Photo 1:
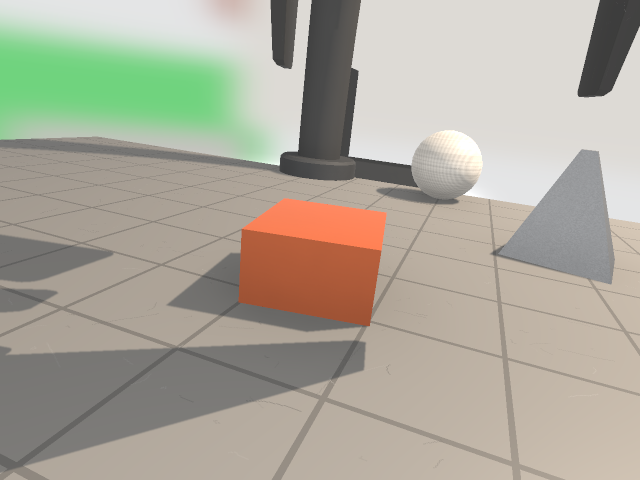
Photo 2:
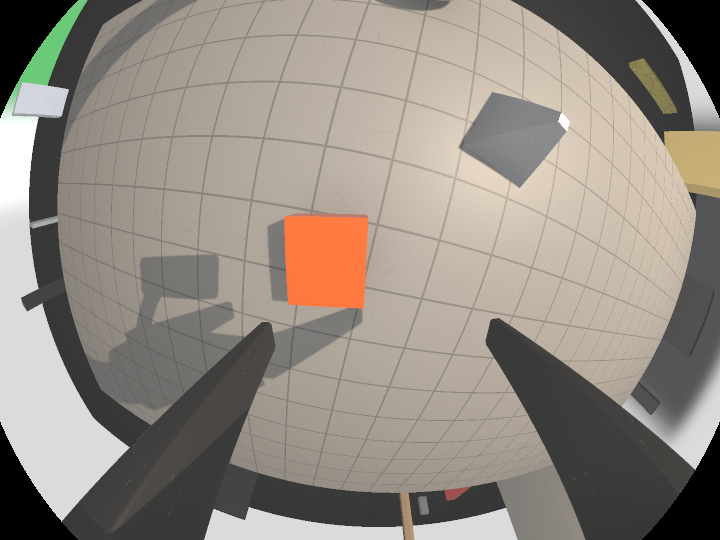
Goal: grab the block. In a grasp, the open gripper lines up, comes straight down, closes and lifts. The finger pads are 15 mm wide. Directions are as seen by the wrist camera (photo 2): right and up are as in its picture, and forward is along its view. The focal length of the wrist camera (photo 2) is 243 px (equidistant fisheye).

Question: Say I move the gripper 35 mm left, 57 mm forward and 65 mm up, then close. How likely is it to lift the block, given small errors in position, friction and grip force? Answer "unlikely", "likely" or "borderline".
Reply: likely

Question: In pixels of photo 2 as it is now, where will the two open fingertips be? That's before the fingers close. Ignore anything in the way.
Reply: (255, 219) and (397, 215)
